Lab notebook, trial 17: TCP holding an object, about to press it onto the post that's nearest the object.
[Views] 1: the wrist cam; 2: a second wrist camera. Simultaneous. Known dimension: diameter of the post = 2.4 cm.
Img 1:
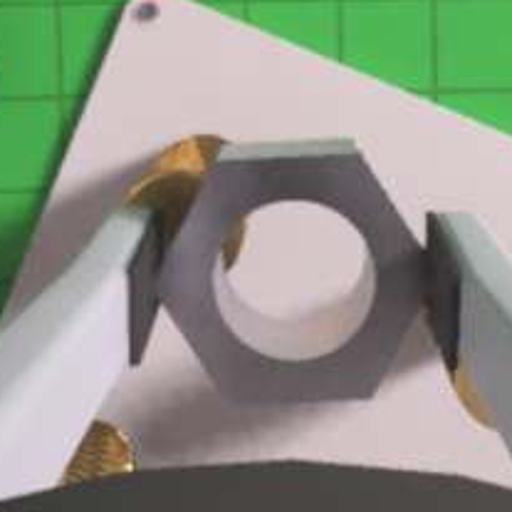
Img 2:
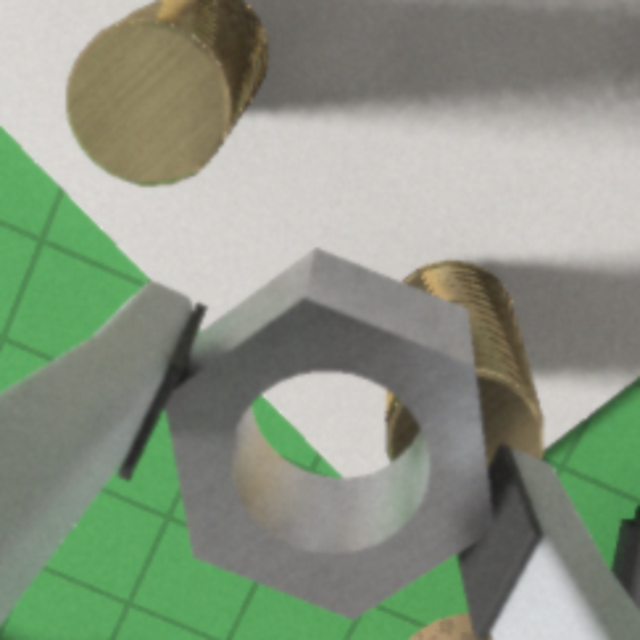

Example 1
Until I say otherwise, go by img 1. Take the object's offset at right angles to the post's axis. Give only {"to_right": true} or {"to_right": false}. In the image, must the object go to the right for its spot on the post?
{"to_right": false}
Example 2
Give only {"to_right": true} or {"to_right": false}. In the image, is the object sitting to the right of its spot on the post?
{"to_right": true}
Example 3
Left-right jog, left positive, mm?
20.8 mm
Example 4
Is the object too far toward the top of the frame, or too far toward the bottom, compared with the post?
Too far toward the bottom
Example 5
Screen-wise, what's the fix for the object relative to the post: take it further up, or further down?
Take it further up on the screen.
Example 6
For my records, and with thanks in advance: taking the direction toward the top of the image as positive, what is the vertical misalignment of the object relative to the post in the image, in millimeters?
-1.4 mm
